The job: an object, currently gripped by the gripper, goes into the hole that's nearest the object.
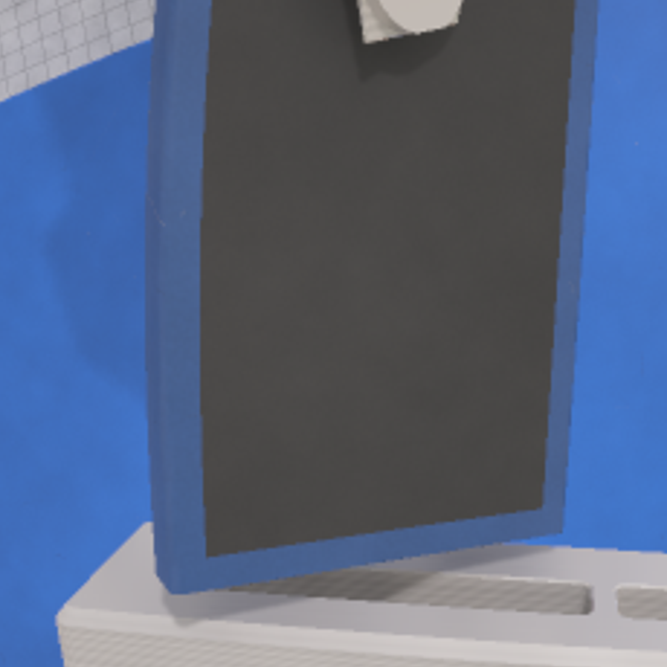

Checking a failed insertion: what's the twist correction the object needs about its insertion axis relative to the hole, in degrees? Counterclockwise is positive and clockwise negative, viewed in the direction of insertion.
-36°
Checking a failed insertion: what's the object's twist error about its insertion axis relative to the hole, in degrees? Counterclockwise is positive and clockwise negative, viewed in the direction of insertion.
36°
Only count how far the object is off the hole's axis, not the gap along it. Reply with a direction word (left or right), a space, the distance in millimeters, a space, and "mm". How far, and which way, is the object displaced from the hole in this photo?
left 1 mm
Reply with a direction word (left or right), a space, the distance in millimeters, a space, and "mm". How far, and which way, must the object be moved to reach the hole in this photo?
right 1 mm
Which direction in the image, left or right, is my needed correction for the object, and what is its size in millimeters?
Right, 1 mm
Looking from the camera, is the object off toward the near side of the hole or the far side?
Near side
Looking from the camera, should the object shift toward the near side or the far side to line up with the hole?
Far side
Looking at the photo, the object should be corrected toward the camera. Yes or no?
No
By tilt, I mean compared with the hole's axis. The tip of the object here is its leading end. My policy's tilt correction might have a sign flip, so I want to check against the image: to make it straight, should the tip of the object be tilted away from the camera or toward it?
The tip should be tilted away from the camera.
